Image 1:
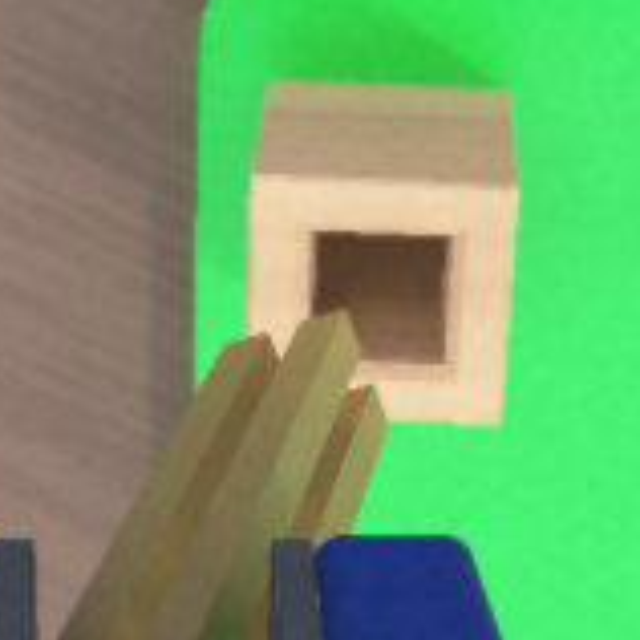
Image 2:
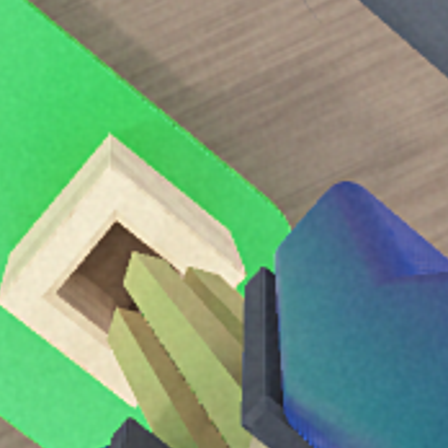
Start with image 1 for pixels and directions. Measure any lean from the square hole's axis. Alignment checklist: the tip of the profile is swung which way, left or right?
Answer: right
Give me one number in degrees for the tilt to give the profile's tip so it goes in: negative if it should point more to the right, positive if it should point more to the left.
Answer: +7°
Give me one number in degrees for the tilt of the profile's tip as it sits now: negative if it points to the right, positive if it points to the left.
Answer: -7°
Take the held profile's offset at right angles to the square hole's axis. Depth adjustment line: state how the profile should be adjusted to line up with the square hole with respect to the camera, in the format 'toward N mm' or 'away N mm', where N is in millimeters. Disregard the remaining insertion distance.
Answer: away 1.1 mm
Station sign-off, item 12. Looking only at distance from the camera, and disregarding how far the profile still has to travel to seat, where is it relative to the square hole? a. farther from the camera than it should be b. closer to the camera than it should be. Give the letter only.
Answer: b
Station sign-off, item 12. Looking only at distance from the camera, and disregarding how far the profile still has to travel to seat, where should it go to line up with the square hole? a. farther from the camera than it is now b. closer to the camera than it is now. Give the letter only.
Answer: a
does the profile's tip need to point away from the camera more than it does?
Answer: no
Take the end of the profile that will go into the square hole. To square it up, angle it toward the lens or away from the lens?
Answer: Toward the lens
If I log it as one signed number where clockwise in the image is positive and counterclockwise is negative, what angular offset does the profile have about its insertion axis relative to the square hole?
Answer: -23°
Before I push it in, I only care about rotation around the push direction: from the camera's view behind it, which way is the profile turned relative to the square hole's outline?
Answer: Counterclockwise
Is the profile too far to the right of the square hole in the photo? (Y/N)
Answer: N
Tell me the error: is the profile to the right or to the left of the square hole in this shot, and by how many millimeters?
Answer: To the left, 5.0 millimeters
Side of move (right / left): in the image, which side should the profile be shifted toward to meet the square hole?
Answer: Right
